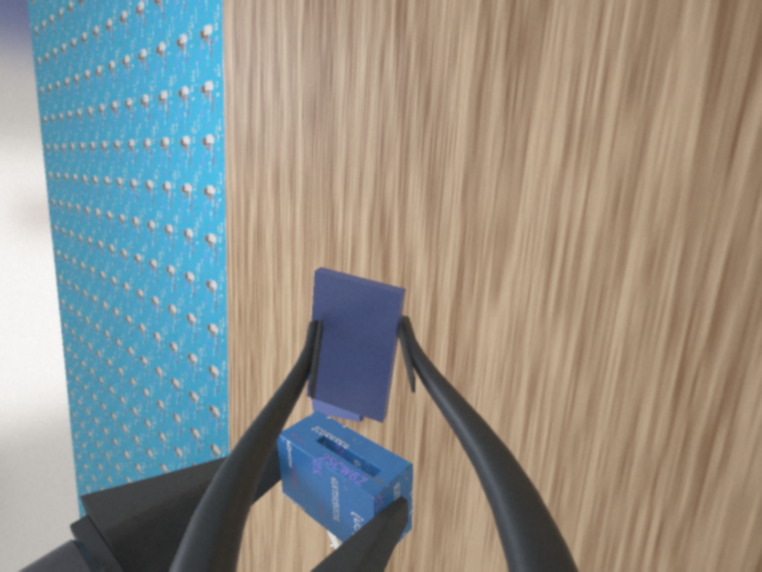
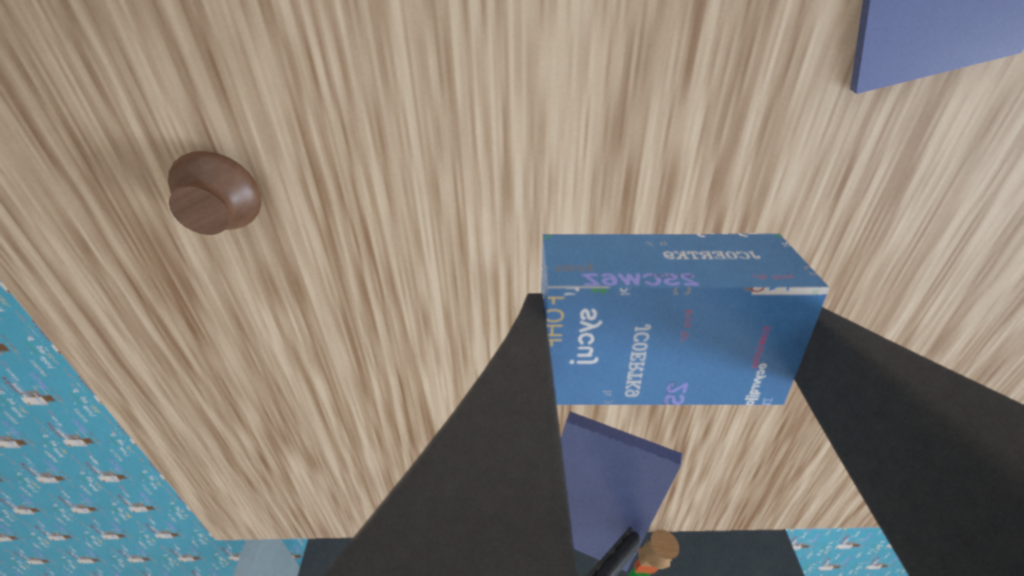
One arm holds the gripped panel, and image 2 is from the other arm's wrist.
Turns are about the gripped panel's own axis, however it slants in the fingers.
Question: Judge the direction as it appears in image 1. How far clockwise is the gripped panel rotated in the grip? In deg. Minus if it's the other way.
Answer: 25
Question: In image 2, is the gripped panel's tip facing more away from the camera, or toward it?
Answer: Toward
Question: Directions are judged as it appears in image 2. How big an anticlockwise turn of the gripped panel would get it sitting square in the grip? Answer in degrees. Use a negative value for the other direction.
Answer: -25
